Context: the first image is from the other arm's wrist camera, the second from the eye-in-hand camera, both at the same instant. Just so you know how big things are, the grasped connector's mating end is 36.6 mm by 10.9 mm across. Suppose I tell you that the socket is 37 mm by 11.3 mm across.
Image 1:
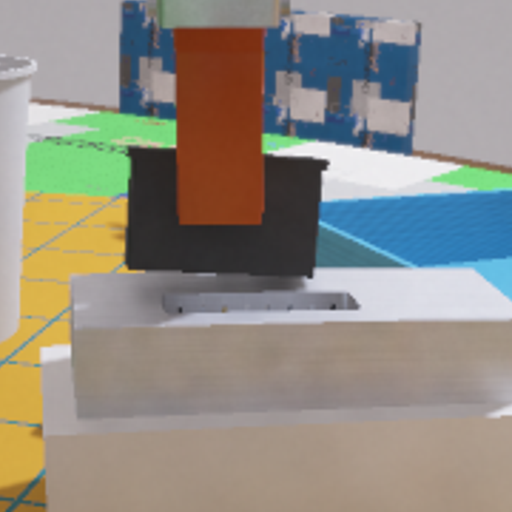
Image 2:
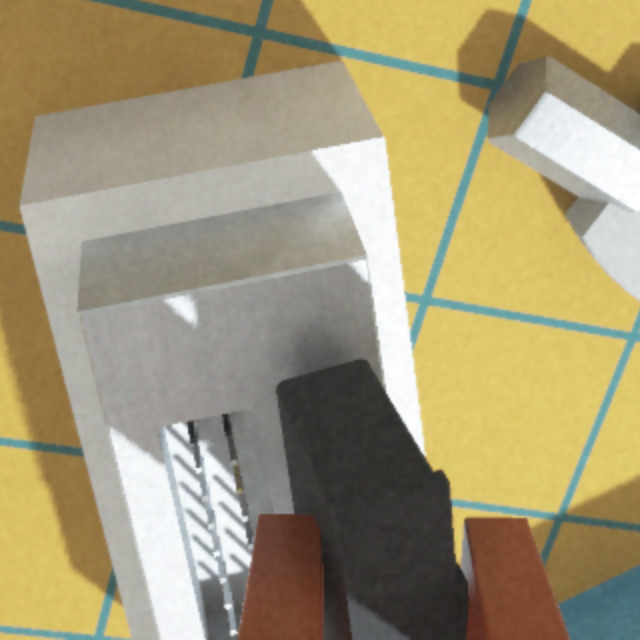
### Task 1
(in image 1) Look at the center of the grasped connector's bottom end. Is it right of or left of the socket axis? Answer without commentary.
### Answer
Left
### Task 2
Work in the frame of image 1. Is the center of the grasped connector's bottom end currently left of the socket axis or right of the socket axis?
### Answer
Left
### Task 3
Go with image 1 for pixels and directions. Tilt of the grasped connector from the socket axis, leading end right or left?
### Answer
Left
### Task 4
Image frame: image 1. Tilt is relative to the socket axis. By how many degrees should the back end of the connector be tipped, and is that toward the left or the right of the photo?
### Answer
2°, toward the left.
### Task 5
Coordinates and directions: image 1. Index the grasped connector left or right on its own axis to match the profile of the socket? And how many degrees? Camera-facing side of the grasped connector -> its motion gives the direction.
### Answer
Right, 1 degree
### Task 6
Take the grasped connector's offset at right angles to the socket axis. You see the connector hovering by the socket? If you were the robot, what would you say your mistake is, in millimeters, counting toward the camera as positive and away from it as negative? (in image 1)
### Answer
-12 mm
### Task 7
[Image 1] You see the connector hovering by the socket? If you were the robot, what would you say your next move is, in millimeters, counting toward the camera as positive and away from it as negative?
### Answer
+12 mm
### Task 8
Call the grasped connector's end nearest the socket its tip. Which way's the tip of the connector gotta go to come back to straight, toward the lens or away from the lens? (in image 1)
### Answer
Away
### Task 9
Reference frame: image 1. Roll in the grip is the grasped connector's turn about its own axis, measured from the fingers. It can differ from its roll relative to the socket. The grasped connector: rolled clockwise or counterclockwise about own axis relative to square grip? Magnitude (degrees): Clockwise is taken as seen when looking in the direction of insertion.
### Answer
Counterclockwise, 7 degrees
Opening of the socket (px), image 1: (260, 301)
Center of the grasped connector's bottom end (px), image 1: (218, 270)
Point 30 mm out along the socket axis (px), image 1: (267, 143)
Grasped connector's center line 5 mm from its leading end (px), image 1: (220, 244)
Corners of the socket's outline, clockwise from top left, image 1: (158, 294), (348, 290), (363, 309), (164, 314)
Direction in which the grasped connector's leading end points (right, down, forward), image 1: [-0.08, 0.95, 0.29]
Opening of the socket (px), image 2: (231, 544)
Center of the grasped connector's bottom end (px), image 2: (337, 494)
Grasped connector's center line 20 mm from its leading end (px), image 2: (397, 619)
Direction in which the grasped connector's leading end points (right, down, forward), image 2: [-0.29, -0.39, 0.87]
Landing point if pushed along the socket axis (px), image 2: (334, 482)
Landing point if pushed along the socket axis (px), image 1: (218, 281)
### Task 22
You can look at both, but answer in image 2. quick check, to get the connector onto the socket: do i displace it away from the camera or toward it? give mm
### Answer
away from the camera, 6 mm
